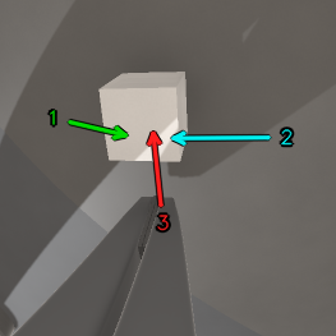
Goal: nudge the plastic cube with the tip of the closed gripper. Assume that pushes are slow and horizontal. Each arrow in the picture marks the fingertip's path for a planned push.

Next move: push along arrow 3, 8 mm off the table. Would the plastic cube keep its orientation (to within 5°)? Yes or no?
Yes
